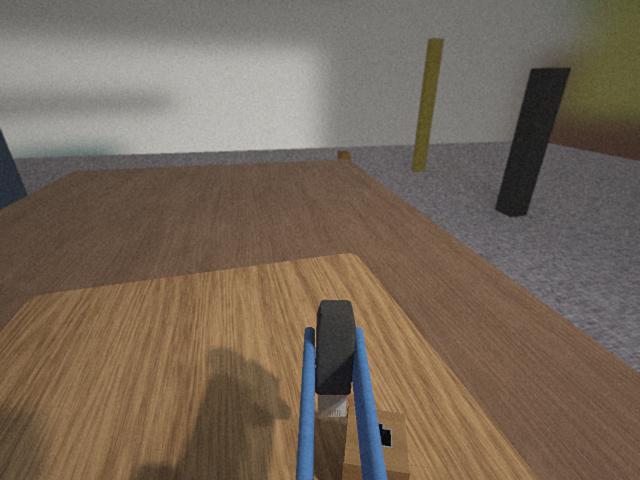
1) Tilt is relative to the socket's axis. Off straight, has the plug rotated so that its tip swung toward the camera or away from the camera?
Toward the camera

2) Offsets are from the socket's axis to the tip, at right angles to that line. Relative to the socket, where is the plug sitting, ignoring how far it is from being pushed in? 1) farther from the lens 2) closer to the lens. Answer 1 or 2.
1

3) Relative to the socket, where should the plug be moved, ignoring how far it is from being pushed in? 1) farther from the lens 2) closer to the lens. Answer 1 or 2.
2

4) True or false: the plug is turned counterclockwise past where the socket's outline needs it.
True

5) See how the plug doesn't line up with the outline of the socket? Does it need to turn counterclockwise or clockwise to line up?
clockwise

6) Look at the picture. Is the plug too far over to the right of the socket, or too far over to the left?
left
